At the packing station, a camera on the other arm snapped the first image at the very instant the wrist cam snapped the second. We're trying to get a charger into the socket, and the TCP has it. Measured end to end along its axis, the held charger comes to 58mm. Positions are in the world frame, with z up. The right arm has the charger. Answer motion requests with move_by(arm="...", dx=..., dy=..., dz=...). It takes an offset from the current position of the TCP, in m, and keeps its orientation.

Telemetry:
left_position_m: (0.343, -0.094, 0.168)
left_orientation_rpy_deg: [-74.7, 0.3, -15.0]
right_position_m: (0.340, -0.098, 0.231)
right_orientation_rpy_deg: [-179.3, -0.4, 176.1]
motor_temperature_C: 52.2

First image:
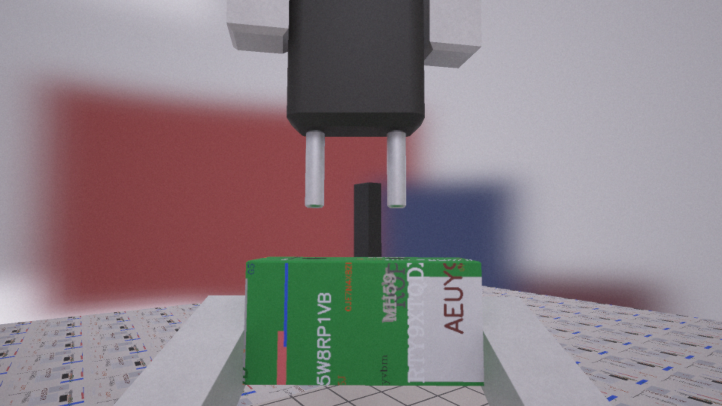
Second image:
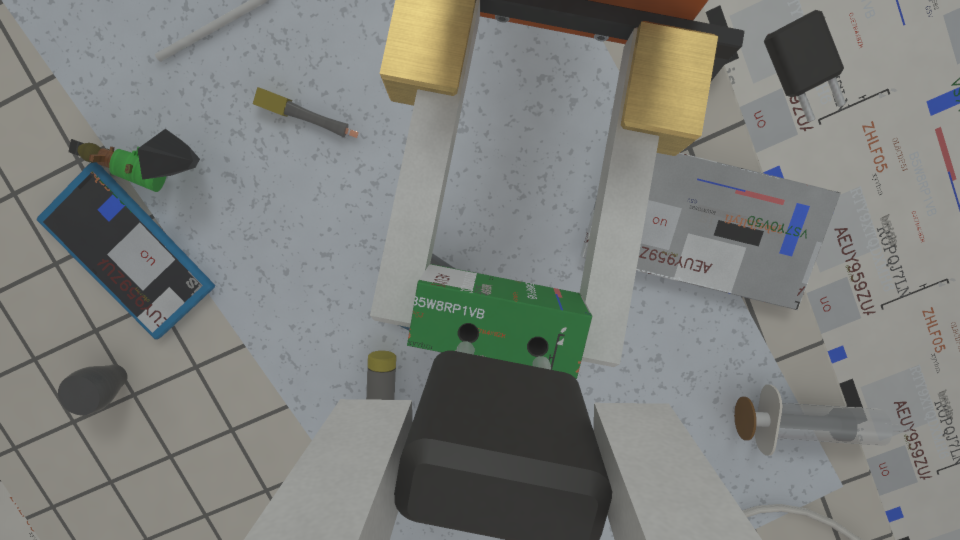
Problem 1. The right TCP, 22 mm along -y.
move_by(arm="right", dx=0.000, dy=-0.022, dz=0.000)
